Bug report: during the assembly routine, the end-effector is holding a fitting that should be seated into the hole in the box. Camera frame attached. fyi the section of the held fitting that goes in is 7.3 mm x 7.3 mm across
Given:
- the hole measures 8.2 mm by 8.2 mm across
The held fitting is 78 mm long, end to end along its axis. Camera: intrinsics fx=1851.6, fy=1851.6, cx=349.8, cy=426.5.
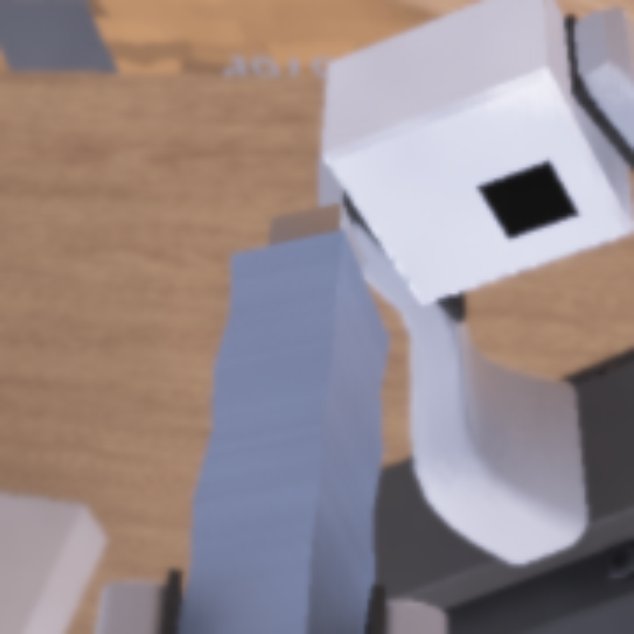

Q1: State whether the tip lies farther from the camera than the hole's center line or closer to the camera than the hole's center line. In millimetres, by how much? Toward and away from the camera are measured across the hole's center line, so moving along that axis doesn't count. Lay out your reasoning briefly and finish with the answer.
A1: Tip at (319, 236), hole at (528, 200)
Gap along the axis ≈ 10.3 mm
Pushed straight in, it lands at (324, 169)
Its miss has a component of 28.7 px closer to the camera
Scale that way ≈ 7.55 px/mm
Offset = 28.7 / 7.55 = 3.8 mm
Final answer: 3.8 mm closer

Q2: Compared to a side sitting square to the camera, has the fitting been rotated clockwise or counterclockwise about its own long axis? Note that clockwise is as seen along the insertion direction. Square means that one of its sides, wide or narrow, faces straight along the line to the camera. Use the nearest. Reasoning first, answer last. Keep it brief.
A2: Across its tip, its midline runs from (284, 243) to (354, 228)
Square to the camera, that would run from (282, 232) to (356, 240)
So it's rolled about 24° counterclockwise
Final answer: Counterclockwise

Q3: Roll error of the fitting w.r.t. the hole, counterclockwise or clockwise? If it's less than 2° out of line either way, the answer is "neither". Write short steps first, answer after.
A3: Across its tip, its midline runs from (284, 243) to (354, 228)
Matched to the hole, that would run from (286, 248) to (352, 224)
So it's rolled about 9° clockwise
Final answer: Clockwise

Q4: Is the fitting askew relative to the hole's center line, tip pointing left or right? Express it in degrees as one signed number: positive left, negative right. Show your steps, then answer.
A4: Tip at (319, 236)
30 mm back along its center line: (295, 457)
If it were straight, that would be at (301, 465)
The difference has a component of 5.6 px left
At about 11.48 px/mm, that's 5.6 / 11.48 = 0.5 mm
Its back end leans asin(0.5 / 30) = 1° that way, so its tip points right
Final answer: -1

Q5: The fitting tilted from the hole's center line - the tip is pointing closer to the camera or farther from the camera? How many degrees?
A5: 2° farther

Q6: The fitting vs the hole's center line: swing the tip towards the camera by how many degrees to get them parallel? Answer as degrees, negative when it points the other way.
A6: 2

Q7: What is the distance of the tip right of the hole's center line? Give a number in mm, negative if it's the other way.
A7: -20.9
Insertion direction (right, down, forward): [0.04, -0.74, 0.68]
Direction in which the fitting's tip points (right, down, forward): [0.06, -0.71, 0.70]
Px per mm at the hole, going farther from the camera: 7.5
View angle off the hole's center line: 41°
